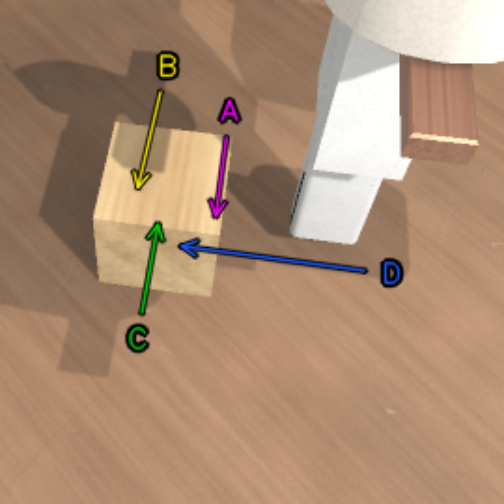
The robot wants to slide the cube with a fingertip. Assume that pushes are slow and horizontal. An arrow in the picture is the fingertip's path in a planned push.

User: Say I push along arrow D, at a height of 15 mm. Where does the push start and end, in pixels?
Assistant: From (364, 270) to (181, 246)

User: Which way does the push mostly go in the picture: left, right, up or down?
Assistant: left

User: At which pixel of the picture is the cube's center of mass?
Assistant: (163, 211)

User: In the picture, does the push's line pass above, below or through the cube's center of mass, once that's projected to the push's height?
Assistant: Below it

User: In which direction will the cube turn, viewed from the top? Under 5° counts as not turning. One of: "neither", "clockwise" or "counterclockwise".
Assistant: clockwise
